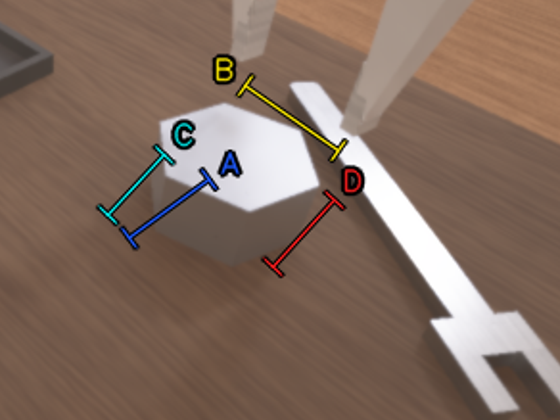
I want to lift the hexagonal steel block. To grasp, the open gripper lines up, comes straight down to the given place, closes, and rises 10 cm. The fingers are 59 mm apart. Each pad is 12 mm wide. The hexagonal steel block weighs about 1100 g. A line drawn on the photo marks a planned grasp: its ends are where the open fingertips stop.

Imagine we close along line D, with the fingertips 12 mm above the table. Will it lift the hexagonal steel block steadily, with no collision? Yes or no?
No
